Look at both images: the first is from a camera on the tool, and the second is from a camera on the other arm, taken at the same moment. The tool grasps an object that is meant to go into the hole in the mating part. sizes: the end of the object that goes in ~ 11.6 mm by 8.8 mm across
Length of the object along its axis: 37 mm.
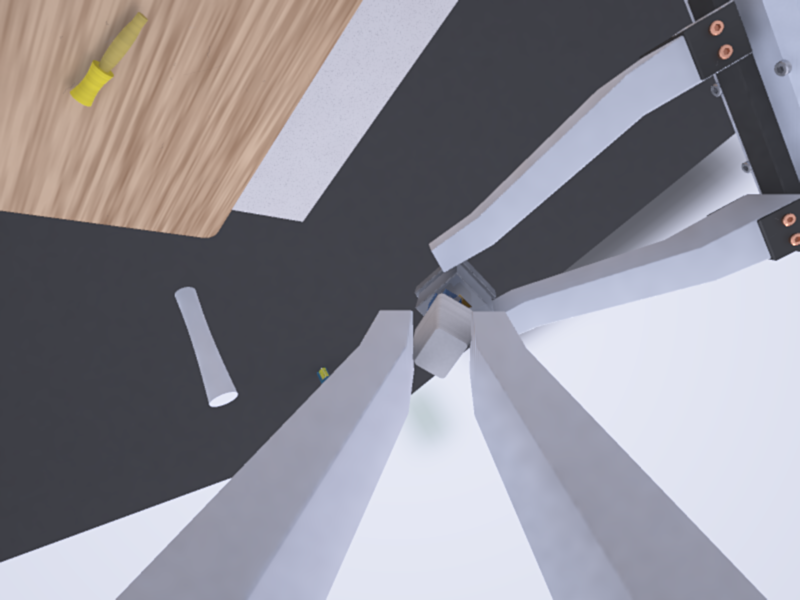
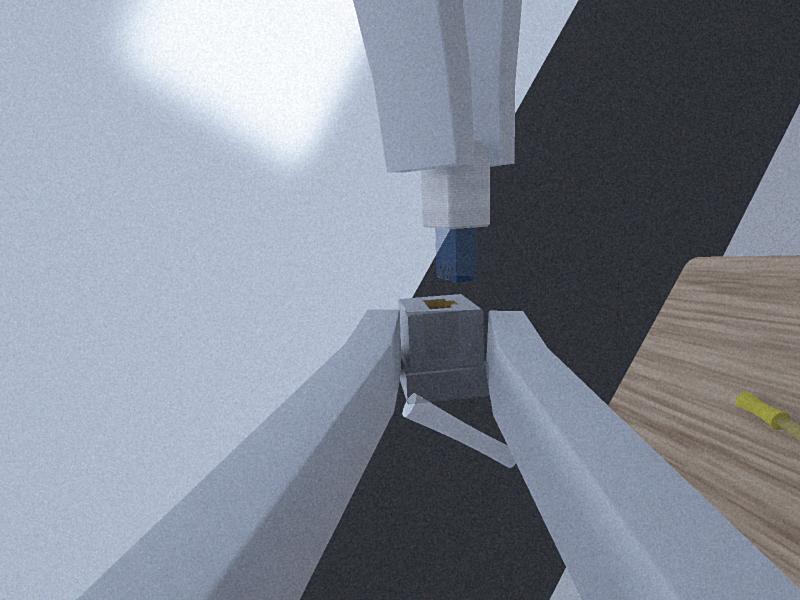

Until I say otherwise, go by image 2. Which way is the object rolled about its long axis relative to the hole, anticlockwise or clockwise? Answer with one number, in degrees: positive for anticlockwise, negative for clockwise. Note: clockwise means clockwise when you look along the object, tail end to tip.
16
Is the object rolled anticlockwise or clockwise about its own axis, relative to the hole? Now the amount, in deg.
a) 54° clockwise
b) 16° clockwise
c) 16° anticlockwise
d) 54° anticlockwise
c
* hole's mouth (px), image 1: (454, 310)
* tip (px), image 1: (445, 305)
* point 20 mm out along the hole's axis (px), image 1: (453, 332)
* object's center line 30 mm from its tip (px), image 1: (441, 342)
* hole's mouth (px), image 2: (437, 303)
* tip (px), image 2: (455, 278)
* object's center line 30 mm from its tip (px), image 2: (453, 172)
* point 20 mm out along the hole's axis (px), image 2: (434, 235)
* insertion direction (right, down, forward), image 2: [0.05, 0.98, 0.20]
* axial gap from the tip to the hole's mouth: 7 mm
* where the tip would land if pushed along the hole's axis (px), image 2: (456, 302)
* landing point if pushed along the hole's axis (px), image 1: (445, 298)
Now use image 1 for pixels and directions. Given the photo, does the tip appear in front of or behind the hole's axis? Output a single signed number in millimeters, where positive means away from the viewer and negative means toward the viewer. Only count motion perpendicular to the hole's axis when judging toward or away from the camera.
-5
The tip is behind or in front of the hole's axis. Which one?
in front
